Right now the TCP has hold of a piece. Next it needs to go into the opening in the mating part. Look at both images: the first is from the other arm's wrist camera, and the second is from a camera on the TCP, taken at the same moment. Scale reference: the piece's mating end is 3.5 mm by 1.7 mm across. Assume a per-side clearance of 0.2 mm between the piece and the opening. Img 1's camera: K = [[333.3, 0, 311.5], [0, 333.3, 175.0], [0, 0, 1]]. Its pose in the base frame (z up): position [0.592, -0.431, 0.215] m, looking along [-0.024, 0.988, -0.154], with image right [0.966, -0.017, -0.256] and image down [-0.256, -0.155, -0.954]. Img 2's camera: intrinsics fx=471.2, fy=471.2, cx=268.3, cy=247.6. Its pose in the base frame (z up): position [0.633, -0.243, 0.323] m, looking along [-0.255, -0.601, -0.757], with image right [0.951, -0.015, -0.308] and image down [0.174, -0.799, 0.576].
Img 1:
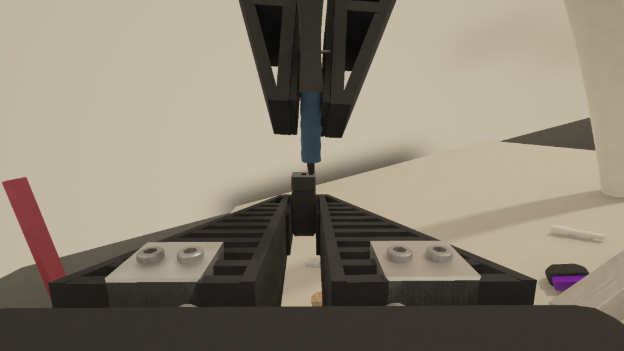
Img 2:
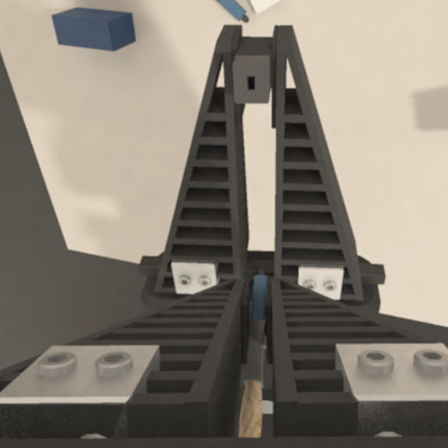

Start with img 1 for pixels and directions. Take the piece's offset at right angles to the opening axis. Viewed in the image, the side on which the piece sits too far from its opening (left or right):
Right
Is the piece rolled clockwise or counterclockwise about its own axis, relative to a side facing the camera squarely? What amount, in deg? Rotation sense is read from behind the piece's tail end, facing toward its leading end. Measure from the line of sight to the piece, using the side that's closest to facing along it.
Unclear from this view: somewhere between 12° clockwise and 22° counterclockwise. I'd look again from closer, or from another side.
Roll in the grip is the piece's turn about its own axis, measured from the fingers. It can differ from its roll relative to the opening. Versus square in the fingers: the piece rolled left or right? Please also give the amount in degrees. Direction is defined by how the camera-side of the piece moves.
5° right
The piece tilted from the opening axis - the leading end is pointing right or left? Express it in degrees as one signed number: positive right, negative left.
0
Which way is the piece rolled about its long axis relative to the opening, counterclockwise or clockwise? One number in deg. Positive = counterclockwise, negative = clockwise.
4
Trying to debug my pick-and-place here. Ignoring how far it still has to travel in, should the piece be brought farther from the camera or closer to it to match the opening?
Farther
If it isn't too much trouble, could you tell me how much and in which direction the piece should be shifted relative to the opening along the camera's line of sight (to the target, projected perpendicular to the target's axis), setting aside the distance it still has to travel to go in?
61 mm away from the camera
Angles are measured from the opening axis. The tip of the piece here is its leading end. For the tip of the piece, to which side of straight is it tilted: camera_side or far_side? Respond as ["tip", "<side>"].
["tip", "far_side"]
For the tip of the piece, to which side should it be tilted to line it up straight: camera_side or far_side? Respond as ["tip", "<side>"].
["tip", "camera_side"]
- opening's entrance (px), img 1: (303, 174)
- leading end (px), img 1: (310, 173)
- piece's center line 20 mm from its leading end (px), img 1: (310, 92)
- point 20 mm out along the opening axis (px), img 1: (303, 128)
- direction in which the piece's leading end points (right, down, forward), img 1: [0.00, 0.89, 0.46]
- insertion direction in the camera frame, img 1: [0.00, 0.98, 0.19]
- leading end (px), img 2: (262, 269)
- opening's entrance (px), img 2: (251, 83)
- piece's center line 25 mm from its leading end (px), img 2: (257, 335)
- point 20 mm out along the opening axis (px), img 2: (244, 111)
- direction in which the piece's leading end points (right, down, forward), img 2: [0.06, -0.82, 0.57]
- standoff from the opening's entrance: 12 mm
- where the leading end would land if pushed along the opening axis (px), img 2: (264, 247)
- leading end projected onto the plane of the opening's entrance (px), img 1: (311, 219)
